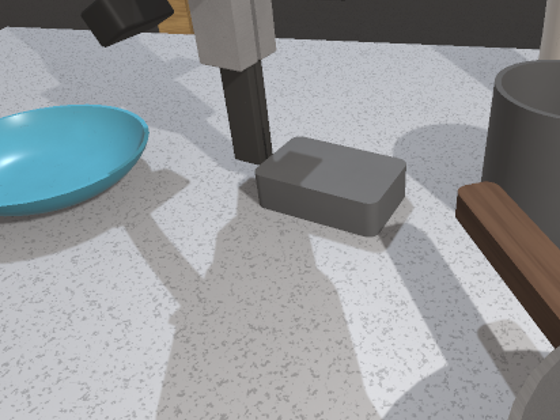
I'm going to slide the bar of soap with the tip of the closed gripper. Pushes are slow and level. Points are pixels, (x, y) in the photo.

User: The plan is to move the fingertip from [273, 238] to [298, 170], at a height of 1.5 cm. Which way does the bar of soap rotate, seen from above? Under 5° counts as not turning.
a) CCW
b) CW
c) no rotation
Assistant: b
